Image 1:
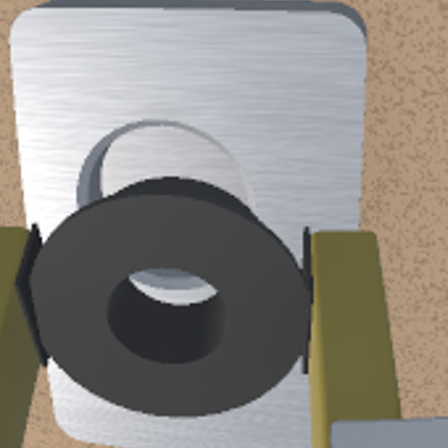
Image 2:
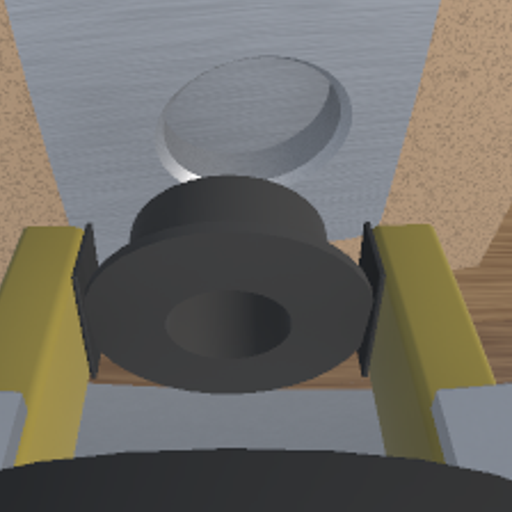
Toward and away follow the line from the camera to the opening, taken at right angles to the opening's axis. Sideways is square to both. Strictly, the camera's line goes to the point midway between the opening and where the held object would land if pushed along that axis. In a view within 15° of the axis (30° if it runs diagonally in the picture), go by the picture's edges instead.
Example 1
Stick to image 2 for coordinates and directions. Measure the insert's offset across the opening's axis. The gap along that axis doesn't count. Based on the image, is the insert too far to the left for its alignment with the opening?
Yes
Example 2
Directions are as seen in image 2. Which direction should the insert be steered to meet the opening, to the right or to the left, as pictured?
It should be steered to the right.
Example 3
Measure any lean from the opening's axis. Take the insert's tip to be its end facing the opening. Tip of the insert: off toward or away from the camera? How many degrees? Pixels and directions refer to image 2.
Away, 7°
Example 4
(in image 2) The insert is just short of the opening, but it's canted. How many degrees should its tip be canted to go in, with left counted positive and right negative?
+7°
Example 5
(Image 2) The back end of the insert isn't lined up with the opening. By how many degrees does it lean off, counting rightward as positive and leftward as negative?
-7°
